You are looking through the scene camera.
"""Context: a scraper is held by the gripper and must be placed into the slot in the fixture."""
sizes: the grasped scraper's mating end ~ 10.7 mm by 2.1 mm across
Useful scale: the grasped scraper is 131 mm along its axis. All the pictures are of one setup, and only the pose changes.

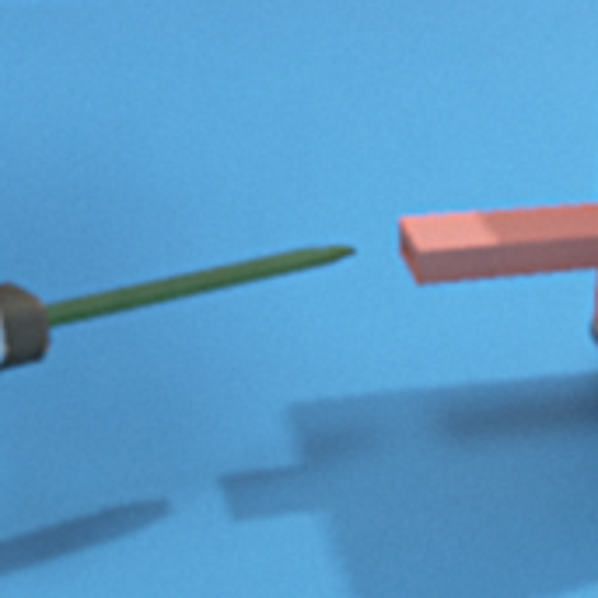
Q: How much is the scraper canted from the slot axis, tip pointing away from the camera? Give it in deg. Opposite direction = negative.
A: 17.0

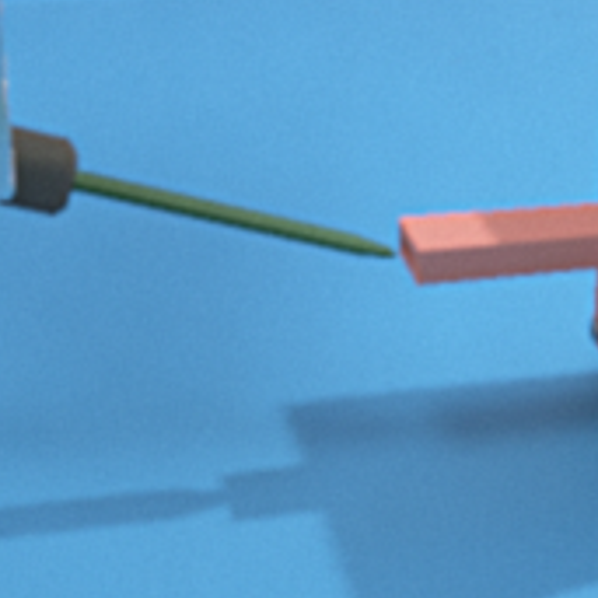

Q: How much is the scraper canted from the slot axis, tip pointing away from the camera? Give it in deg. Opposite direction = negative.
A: 4.0

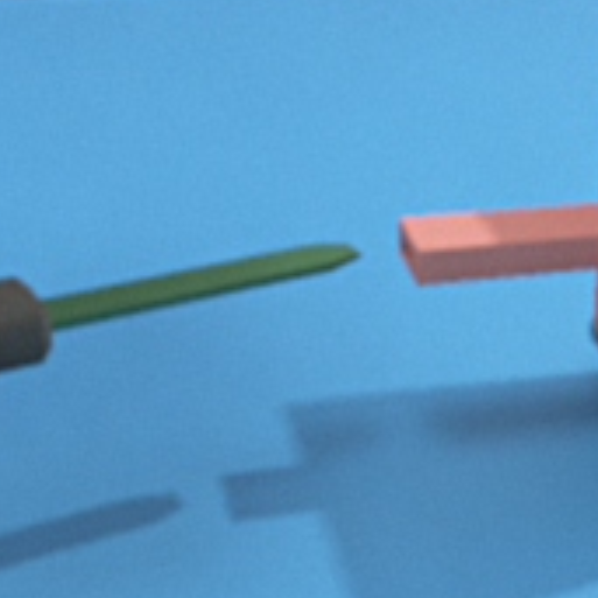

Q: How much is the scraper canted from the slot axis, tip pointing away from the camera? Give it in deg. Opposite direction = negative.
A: 14.6
